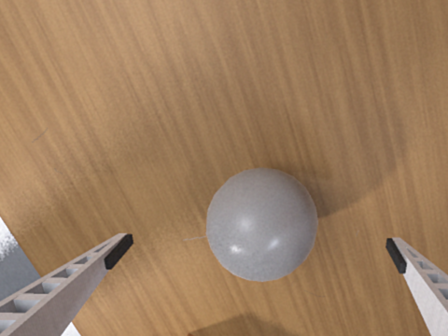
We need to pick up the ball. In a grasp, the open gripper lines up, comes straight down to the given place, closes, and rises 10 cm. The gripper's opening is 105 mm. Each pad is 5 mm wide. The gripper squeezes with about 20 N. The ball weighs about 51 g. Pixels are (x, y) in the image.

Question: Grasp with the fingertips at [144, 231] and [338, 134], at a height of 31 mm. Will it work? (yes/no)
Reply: no
